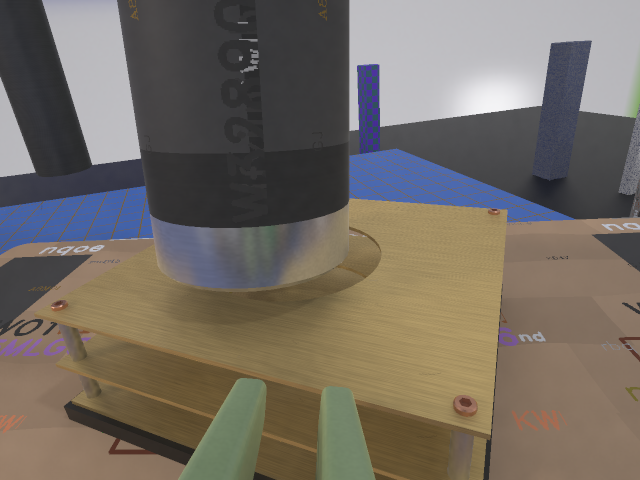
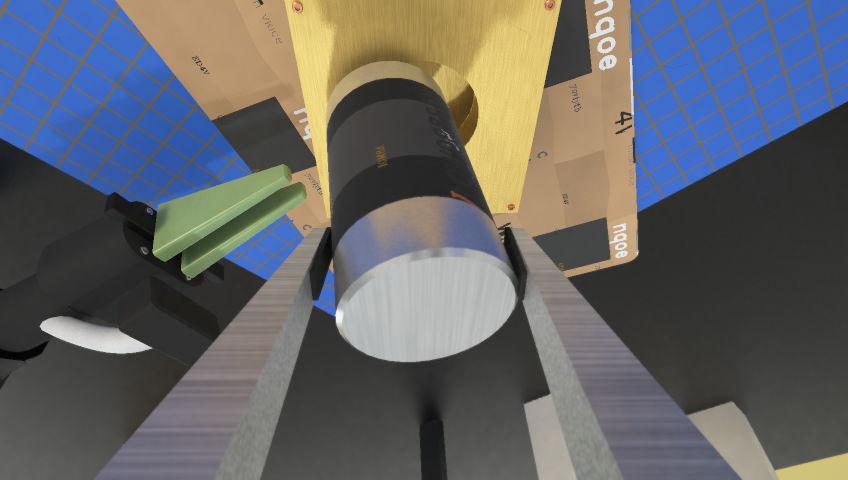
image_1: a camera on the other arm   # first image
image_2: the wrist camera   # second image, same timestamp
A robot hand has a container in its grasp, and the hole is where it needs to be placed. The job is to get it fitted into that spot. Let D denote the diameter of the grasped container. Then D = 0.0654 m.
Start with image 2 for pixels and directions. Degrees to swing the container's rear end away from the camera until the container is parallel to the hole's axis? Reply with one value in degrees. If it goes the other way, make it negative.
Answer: 0

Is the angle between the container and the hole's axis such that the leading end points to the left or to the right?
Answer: Left

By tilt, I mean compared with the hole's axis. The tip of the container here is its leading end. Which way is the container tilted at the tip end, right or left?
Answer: Left

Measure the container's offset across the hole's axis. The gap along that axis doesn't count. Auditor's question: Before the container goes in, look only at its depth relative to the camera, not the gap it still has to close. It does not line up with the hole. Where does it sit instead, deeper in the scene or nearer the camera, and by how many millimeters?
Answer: Nearer the camera, 5.8 mm

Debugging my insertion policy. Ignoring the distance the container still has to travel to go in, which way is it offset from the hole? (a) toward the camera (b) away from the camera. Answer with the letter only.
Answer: a
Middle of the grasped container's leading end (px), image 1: (256, 254)
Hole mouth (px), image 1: (295, 254)
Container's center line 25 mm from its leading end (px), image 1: (251, 184)
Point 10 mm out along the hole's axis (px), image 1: (293, 231)
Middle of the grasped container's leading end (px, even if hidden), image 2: (386, 117)
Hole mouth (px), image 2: (419, 118)
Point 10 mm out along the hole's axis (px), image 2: (420, 128)
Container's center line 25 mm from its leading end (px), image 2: (392, 144)
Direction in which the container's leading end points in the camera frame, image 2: [-0.17, -0.71, 0.68]
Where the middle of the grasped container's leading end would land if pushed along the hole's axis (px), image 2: (387, 109)
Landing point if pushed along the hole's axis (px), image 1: (259, 274)

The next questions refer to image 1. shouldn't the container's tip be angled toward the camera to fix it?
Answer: no
